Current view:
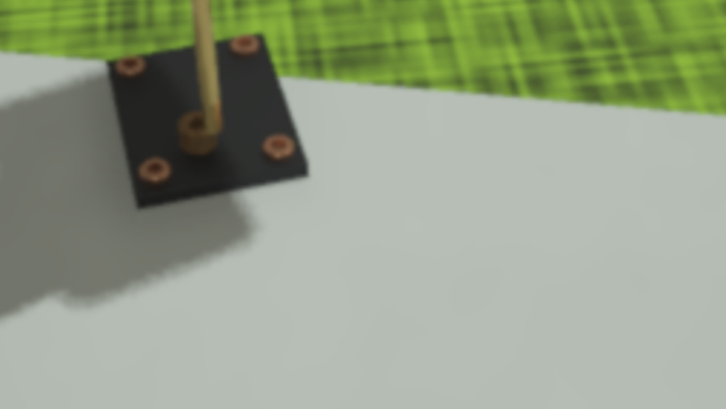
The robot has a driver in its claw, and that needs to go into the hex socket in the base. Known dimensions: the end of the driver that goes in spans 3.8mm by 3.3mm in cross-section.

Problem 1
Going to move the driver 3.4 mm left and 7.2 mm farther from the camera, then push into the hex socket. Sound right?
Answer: Not yet. Tilt the driver's rear end 8° farther from the camera, pivoting on its lower end. Roll it 10° clockwise, as seen from its rear end. Then make that move, and slide it straight in.
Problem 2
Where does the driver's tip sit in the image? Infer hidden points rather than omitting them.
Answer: (213, 129)
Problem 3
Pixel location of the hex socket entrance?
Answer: (196, 122)
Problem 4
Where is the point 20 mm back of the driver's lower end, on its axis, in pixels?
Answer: (206, 65)
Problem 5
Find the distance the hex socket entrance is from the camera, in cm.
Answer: 28.9 cm
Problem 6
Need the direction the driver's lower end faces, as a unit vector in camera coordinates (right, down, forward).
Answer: [0.02, 0.56, 0.83]
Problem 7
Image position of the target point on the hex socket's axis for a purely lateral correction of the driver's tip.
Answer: (194, 109)
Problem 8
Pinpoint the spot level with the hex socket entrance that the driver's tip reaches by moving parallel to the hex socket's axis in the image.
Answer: (214, 142)
